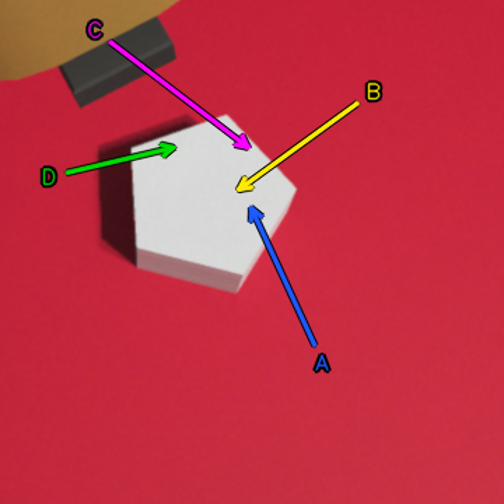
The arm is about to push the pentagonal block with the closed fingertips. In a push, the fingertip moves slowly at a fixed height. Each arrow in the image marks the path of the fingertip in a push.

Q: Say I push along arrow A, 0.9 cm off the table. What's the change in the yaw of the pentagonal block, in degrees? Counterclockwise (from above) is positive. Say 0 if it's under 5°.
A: 19
